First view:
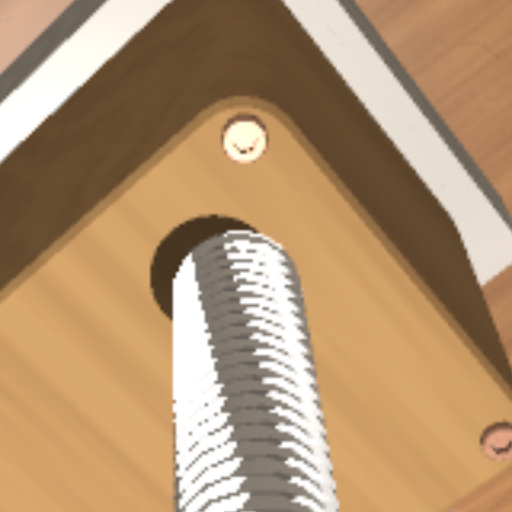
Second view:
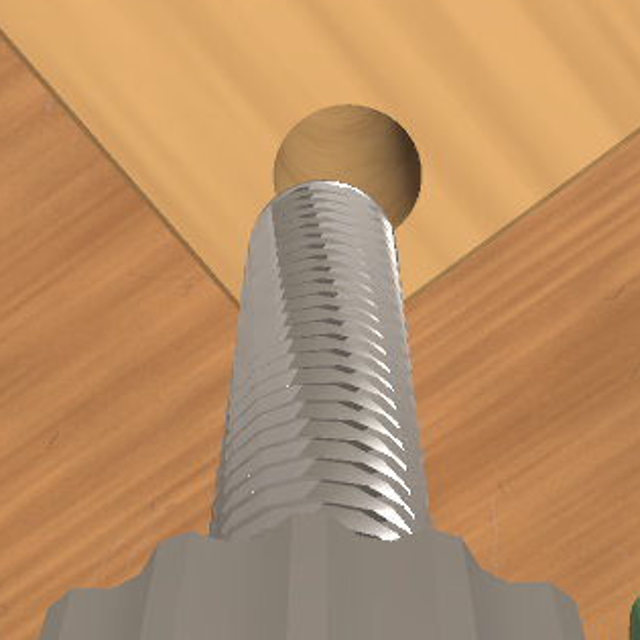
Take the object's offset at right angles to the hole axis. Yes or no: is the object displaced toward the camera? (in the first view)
Yes

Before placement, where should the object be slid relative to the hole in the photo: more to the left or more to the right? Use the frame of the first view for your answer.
It should be slid more to the left.
